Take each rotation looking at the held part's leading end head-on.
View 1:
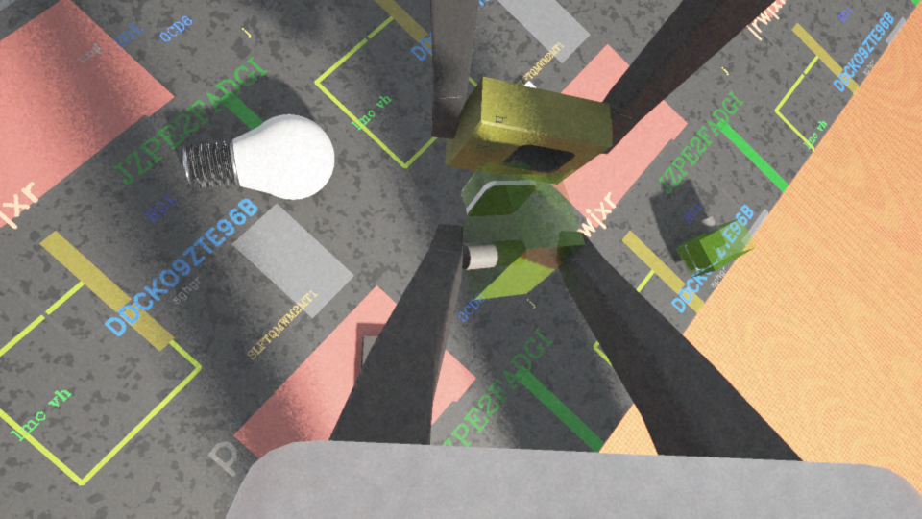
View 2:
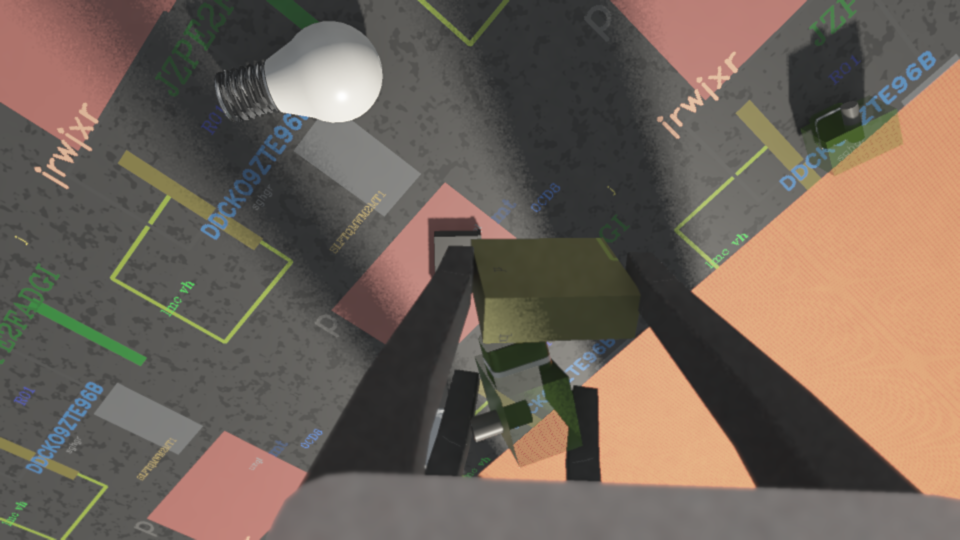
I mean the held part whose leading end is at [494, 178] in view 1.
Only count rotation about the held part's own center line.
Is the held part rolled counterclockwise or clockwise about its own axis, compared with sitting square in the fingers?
counterclockwise
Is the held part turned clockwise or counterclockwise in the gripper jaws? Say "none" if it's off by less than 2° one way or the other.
counterclockwise
